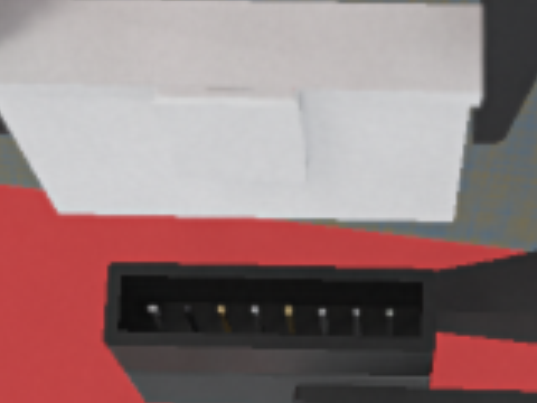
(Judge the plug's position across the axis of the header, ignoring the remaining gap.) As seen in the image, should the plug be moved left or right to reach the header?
Left
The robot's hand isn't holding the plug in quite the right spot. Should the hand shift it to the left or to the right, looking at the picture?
It should shift it to the left.
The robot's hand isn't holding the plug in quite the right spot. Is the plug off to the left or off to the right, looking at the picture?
It's off to the right.
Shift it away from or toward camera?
Away
